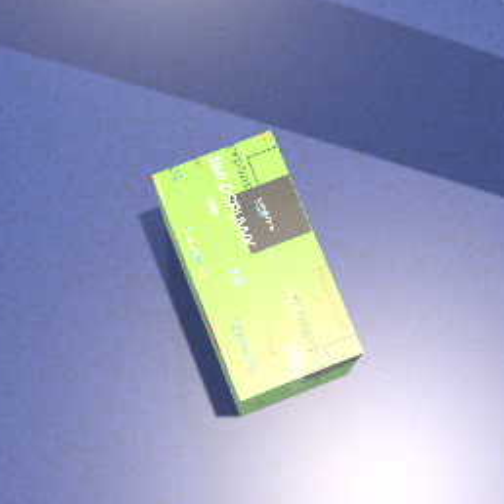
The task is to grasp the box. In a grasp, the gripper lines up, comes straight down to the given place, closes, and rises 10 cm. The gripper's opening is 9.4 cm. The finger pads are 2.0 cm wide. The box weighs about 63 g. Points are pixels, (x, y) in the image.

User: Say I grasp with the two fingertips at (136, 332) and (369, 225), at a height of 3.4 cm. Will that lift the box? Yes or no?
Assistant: Yes
